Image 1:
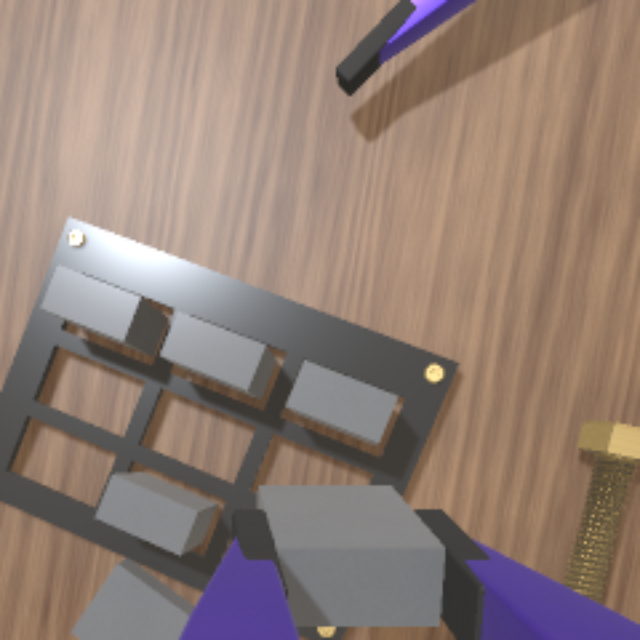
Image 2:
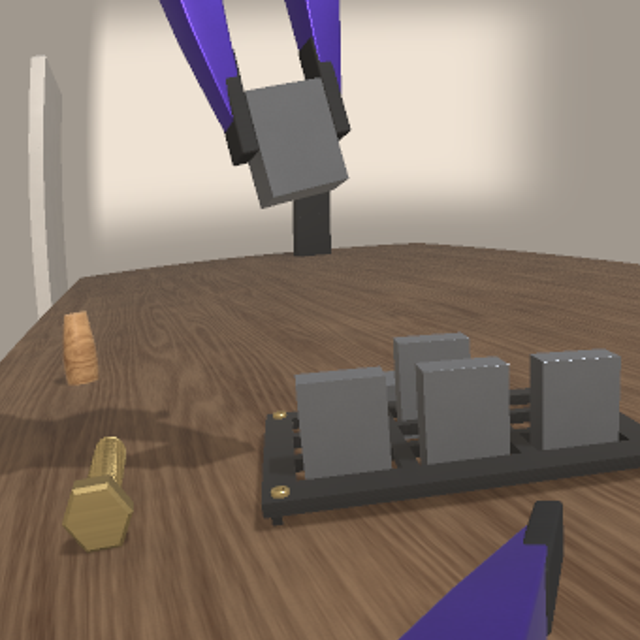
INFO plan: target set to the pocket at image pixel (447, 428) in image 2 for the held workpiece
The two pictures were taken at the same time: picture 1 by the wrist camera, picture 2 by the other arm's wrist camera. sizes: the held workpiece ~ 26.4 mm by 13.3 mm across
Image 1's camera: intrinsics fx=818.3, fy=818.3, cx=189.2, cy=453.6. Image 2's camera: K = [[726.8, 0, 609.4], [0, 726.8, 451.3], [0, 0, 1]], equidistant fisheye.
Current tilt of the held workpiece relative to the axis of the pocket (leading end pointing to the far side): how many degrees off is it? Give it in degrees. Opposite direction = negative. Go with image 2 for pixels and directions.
-7

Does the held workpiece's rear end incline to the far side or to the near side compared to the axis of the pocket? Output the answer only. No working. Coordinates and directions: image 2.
far side

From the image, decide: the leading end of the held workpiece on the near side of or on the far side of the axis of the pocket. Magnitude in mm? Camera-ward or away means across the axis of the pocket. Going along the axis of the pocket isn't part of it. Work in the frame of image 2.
near side, 3.3 mm

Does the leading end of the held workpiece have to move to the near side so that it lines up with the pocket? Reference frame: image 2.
no

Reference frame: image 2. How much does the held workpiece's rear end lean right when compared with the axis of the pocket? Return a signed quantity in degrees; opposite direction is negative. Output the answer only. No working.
-16

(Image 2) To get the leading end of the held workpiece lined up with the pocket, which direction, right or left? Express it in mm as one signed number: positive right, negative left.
44.5

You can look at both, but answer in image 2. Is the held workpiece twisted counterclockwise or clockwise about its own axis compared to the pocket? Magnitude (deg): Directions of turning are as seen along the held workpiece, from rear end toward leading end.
counterclockwise, 21°

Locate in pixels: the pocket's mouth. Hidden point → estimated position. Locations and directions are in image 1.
(196, 435)

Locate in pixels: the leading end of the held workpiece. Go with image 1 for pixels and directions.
(323, 517)

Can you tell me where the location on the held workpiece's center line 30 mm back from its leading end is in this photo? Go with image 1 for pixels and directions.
(352, 574)

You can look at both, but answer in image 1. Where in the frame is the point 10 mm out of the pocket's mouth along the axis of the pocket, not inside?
(190, 434)

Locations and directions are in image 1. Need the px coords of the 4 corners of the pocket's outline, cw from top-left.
(160, 387), (256, 426), (232, 484), (138, 444)

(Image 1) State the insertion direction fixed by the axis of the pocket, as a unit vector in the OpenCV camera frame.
[0.19, 0.00, 0.98]

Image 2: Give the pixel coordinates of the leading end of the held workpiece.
(304, 193)

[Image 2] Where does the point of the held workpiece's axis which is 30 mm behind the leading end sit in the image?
(281, 107)

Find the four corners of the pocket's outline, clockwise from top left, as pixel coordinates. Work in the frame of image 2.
(397, 425), (484, 416), (499, 430), (406, 441)

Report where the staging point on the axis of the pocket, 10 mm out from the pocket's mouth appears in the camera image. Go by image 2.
(446, 400)

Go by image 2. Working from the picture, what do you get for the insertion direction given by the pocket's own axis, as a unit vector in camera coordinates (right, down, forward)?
[-0.03, 0.94, 0.33]

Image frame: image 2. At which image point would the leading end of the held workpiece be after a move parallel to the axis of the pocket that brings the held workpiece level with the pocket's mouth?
(319, 440)

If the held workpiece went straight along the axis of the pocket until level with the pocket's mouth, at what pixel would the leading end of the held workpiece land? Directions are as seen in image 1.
(330, 497)

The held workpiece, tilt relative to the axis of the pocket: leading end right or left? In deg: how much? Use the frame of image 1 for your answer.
left, 10°

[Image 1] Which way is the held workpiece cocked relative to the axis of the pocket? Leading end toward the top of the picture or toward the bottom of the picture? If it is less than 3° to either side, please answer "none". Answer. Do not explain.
up

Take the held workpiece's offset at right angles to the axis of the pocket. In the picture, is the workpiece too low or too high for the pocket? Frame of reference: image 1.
It's too low in the picture.
